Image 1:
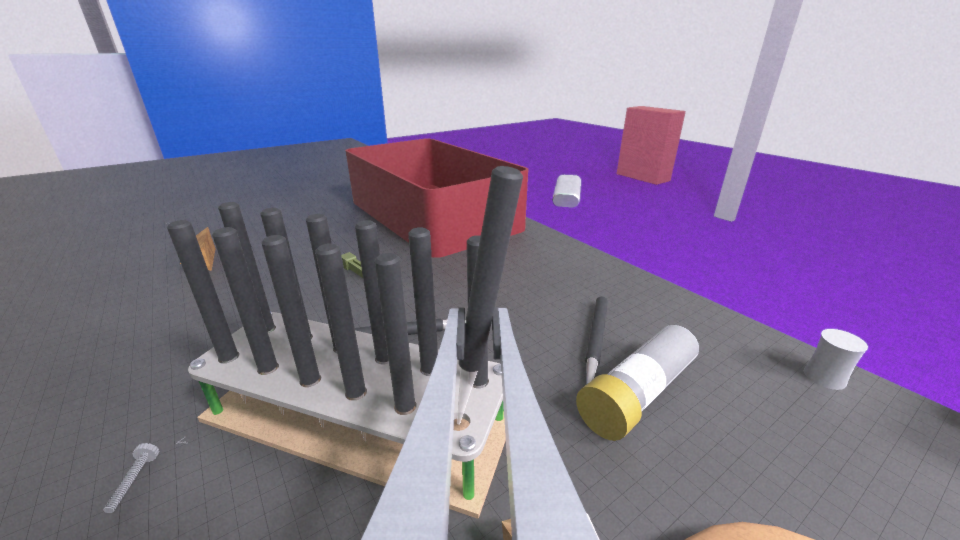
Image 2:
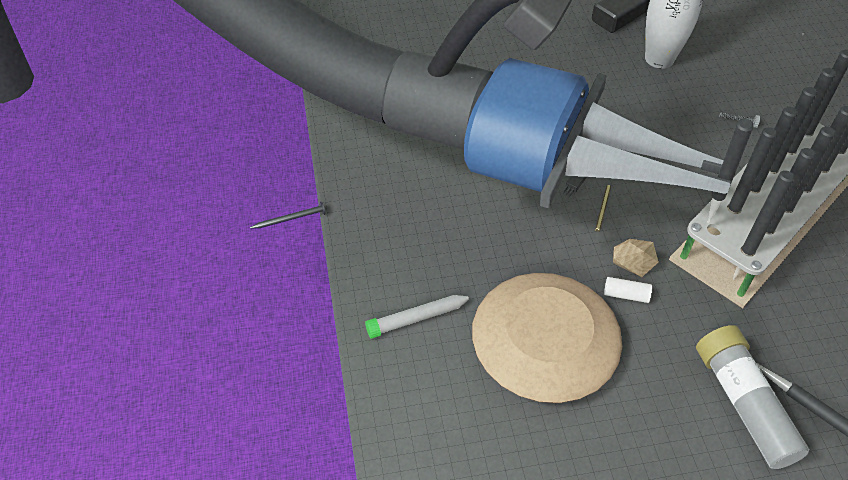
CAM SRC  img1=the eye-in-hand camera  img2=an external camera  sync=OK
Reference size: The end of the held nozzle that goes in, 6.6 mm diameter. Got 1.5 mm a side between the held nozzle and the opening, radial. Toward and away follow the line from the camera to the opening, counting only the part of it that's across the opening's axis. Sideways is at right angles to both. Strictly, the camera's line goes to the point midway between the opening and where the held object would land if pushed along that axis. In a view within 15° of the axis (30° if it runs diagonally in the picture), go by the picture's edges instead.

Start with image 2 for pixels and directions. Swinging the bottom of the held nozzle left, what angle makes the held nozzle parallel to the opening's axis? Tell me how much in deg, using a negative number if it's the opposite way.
1

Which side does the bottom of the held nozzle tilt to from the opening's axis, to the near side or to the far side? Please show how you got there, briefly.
Bottom at (708, 222)
50 mm back along its center line: (724, 179)
If it were straight, that would be at (731, 170)
The difference has a component of 9.6 px to the near side
At about 1.18 px/mm, that's 9.6 / 1.18 = 8.1 mm
Its rear end leans asin(8.1 / 50) = 9° that way, so its bottom points to the far side
So: far side
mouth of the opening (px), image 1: (458, 421)
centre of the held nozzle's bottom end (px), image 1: (458, 423)
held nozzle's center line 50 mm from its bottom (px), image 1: (477, 324)
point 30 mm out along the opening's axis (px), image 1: (456, 365)
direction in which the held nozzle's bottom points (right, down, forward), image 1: [-0.16, 0.85, 0.50]
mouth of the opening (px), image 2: (714, 229)
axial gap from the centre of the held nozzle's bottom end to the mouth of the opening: 5.0 mm
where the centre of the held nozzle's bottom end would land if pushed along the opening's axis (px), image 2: (706, 227)
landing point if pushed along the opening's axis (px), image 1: (458, 431)
